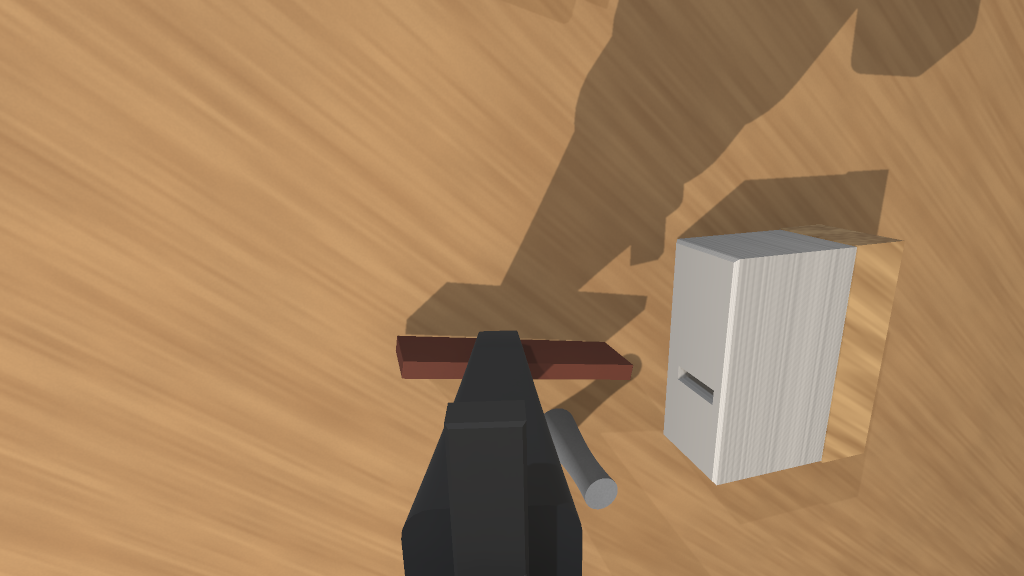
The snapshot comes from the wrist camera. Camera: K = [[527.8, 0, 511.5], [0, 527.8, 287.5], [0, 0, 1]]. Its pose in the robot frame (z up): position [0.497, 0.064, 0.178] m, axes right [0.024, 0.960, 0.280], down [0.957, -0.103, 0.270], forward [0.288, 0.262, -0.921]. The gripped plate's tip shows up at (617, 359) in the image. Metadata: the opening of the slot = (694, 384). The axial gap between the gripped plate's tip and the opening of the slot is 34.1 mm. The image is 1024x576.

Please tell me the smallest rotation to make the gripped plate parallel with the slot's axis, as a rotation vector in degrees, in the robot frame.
[0, 0, 10]
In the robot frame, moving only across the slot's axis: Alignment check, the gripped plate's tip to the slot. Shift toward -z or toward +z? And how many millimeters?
4.2 mm +z
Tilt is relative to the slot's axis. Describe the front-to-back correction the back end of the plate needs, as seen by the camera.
Leaning away from the camera
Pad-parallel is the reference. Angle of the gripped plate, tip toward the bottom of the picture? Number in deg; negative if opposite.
10
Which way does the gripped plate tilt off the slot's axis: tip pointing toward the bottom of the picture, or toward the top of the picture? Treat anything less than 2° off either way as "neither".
down
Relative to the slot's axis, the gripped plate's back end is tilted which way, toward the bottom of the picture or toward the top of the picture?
up
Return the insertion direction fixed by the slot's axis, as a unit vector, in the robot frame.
[0.00, 1.00, 0.00]
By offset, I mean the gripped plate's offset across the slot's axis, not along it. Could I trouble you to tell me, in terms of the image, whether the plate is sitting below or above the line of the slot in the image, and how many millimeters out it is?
Above, 14.7 mm
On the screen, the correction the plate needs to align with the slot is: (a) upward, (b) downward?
(b) downward
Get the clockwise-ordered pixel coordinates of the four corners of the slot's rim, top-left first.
(678, 365), (713, 390), (712, 405), (677, 379)
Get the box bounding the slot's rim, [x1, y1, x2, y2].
[677, 365, 713, 405]
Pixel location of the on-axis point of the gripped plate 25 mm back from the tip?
(559, 358)
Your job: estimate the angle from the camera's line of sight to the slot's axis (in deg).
58
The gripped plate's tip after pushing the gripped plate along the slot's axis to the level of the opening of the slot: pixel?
(691, 348)
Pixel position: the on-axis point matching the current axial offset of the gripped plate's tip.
(620, 397)
